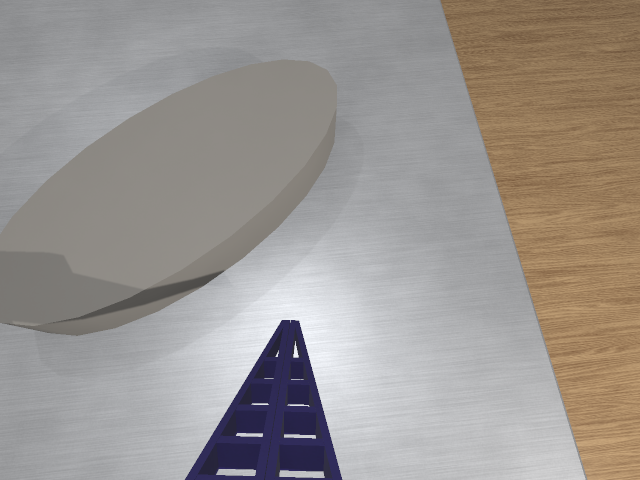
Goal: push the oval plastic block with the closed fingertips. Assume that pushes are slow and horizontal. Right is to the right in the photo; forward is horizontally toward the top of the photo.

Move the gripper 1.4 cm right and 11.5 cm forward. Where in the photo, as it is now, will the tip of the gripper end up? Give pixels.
(321, 114)

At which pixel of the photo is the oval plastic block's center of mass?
(186, 189)

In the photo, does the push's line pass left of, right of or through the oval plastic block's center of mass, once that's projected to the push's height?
Right of it

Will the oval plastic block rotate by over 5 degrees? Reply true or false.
true

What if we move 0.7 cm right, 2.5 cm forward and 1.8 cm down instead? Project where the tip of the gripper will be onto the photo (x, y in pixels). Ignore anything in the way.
(308, 282)
